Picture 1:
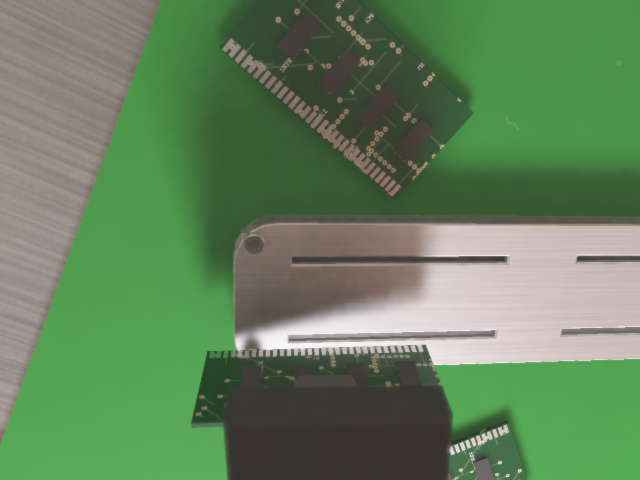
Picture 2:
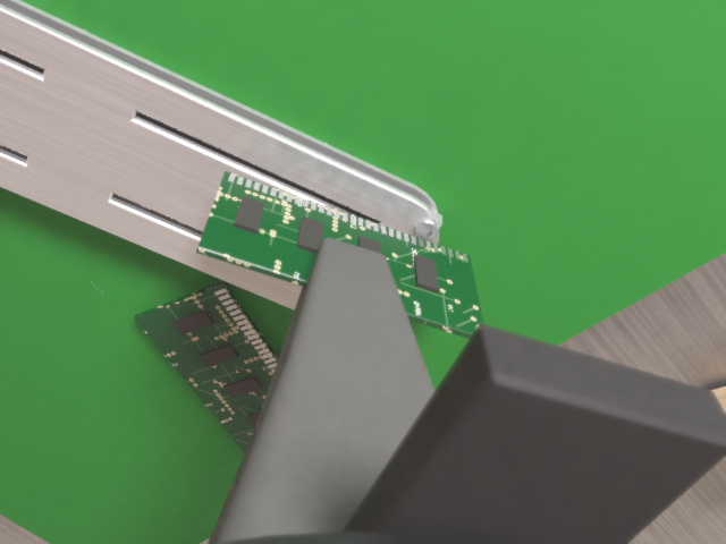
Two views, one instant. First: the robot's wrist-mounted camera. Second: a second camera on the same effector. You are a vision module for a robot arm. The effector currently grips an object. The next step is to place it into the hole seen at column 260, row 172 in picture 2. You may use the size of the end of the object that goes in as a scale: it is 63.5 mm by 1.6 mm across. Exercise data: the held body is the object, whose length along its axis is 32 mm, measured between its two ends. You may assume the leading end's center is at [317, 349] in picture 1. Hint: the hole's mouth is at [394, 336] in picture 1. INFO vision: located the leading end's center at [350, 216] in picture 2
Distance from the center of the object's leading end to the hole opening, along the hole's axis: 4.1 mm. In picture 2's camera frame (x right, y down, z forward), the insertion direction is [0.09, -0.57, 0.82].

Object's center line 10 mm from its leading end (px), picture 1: [318, 369]
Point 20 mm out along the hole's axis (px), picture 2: [241, 213]
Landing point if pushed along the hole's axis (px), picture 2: [352, 208]
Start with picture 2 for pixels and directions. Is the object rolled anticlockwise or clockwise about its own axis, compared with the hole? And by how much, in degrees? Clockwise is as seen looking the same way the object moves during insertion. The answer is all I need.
3° anticlockwise
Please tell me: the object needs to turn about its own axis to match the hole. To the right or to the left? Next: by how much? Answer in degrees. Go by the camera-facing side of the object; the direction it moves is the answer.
3° right
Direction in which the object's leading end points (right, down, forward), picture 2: [0.01, -0.58, 0.81]
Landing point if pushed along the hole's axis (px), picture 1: [315, 342]
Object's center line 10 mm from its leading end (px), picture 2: [350, 239]
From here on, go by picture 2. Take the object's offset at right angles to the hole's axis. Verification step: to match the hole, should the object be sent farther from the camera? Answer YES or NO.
NO
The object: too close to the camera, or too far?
Too far
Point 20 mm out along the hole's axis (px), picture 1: [413, 372]
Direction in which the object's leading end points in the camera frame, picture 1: [-0.05, -0.37, 0.93]
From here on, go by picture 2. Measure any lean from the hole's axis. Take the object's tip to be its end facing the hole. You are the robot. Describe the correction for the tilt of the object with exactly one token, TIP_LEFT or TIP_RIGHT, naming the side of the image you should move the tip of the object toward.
TIP_RIGHT
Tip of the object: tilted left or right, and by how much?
Left by 5°
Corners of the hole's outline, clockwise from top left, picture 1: [291, 335], [494, 331], [493, 337], [291, 341]
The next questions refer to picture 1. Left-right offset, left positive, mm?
22.9 mm
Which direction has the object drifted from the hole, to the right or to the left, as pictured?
It has drifted to the left.
